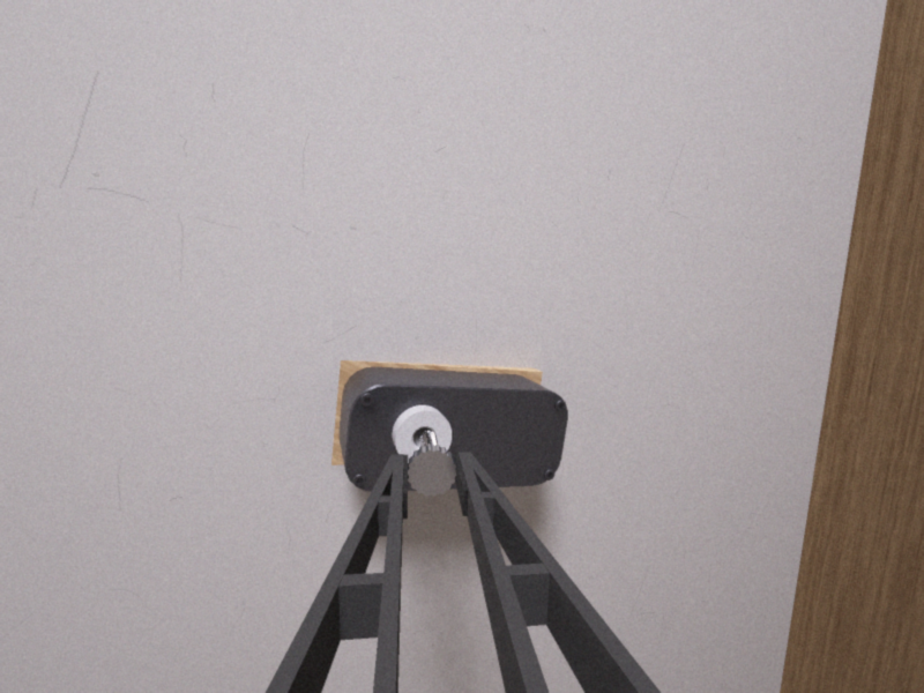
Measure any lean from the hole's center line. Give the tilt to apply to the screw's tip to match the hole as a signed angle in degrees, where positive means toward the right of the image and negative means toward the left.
-13°
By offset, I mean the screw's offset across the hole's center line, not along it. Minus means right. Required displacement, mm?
1.3 mm
